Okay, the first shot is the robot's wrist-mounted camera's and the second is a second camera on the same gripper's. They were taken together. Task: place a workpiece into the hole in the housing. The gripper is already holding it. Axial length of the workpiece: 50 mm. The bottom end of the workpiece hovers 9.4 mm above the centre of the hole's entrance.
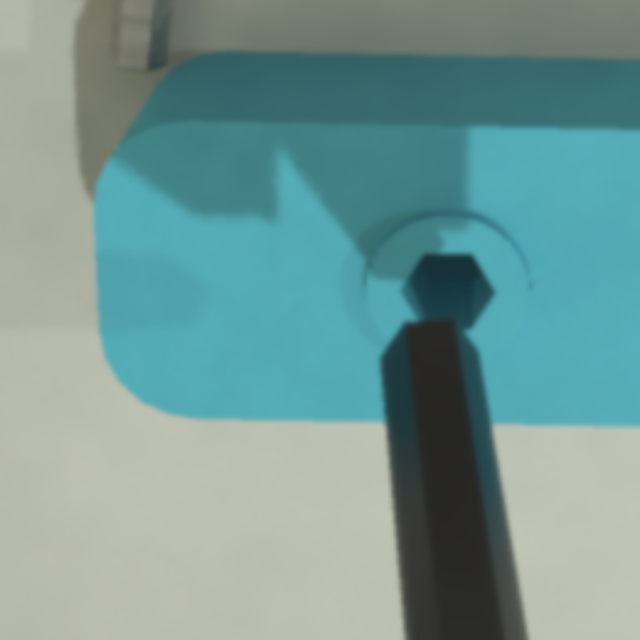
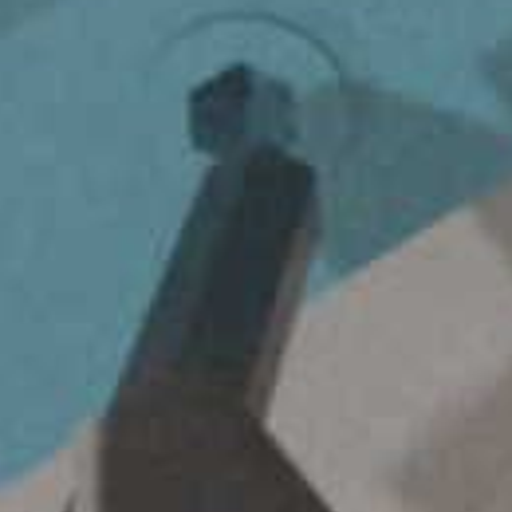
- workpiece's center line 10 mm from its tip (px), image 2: (233, 285)
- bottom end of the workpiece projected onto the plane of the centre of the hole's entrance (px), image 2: (255, 108)
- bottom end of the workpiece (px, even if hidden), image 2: (265, 194)

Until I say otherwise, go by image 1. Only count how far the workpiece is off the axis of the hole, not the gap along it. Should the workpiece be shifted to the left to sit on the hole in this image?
No

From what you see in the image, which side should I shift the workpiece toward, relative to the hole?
The right
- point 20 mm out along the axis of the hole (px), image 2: (262, 318)
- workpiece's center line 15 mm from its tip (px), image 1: (448, 502)

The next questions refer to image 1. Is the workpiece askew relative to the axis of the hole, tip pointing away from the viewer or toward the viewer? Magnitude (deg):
11 degrees toward
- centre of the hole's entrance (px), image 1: (447, 291)
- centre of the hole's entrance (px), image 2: (242, 116)
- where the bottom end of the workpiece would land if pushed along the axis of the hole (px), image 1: (435, 291)

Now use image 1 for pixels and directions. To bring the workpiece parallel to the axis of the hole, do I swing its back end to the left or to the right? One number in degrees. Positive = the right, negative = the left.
-9

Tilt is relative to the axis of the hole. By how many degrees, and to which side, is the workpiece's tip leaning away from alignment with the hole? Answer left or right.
9 degrees, left
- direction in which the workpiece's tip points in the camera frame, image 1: [-0.15, -0.44, 0.89]
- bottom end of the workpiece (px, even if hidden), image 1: (428, 350)

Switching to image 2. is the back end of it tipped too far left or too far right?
left

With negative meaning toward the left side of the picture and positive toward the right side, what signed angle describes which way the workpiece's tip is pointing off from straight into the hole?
+12°
